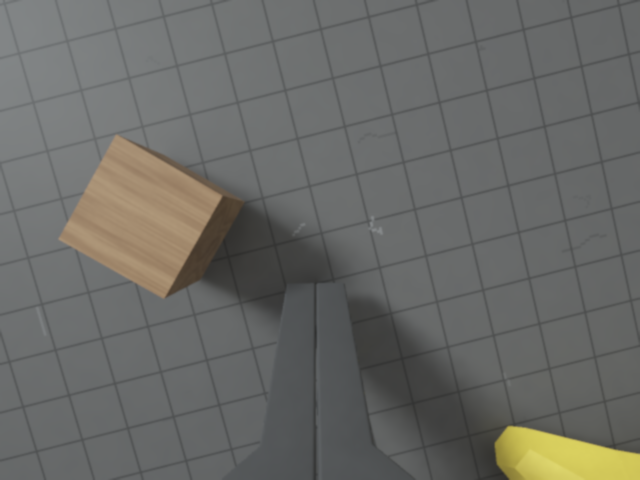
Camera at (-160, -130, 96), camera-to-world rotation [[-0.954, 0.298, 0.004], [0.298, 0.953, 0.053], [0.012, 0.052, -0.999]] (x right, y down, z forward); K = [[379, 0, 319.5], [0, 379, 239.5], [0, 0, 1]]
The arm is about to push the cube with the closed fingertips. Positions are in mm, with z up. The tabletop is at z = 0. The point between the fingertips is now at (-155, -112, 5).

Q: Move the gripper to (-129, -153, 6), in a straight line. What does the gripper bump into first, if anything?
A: The cube
